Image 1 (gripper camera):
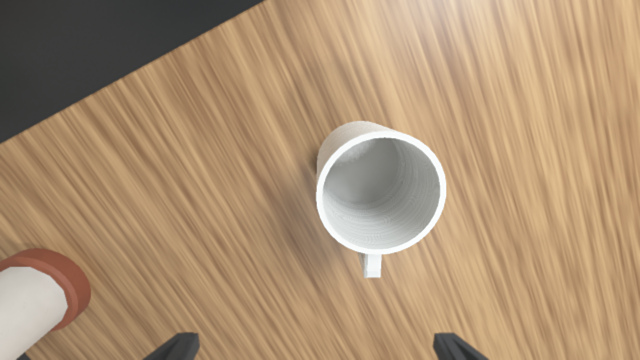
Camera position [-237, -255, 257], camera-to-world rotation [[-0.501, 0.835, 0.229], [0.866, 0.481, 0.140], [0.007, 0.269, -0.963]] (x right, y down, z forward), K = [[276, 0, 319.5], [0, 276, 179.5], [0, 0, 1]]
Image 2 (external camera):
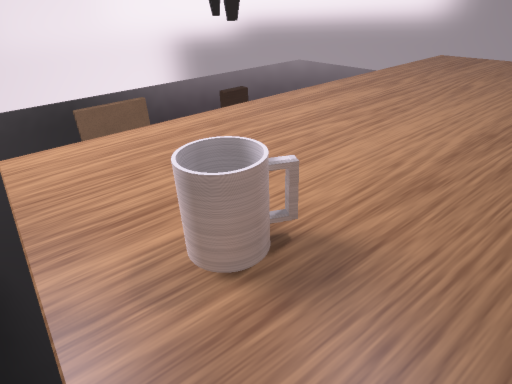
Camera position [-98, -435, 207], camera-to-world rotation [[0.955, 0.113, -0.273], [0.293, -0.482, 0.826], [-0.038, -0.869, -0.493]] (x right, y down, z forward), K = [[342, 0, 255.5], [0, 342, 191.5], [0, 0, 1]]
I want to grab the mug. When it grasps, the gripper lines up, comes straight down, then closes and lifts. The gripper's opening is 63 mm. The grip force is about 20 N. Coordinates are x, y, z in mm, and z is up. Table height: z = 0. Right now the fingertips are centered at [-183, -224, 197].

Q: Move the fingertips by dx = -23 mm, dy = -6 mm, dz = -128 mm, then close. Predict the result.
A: It's held firmly, and lifts cleanly.

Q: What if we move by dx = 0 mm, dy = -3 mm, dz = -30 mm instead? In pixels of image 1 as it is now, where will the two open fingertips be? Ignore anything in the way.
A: [226, 270] and [395, 271]

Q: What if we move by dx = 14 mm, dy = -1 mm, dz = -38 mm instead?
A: [222, 286] and [374, 287]

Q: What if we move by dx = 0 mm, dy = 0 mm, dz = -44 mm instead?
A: [242, 253] and [391, 253]

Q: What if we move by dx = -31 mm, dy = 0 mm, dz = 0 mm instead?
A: [251, 249] and [508, 250]

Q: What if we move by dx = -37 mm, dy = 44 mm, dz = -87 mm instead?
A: [361, 197] and [472, 197]
